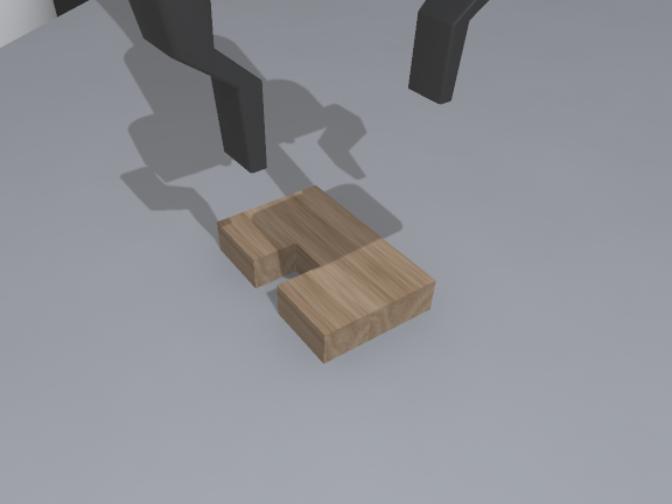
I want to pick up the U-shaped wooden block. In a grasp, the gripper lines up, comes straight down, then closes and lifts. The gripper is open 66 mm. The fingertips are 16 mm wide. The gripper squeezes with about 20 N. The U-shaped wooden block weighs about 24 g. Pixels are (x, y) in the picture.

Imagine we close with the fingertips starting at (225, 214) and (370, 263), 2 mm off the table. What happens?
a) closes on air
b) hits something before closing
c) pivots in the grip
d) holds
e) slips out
b
